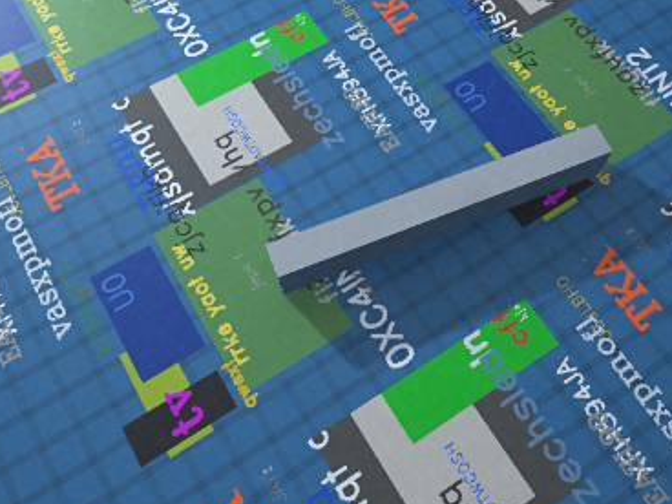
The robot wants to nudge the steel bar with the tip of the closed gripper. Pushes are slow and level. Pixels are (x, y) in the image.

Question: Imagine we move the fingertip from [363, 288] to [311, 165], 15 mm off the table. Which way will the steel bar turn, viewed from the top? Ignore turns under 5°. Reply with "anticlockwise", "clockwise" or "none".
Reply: clockwise

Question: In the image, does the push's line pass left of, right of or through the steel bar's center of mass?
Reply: Left of it

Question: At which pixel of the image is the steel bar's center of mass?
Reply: [443, 207]

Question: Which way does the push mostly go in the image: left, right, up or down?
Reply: up
